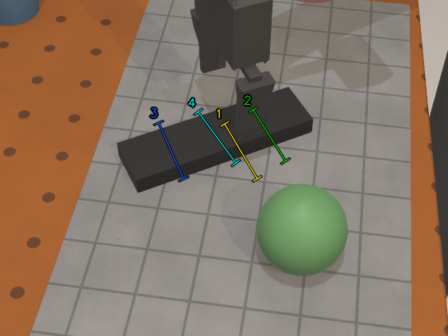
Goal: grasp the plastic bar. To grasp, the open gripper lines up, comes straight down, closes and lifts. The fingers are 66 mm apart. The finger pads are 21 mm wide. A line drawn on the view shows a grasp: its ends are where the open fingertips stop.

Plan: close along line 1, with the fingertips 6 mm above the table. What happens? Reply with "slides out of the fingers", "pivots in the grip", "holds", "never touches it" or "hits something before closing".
hits something before closing
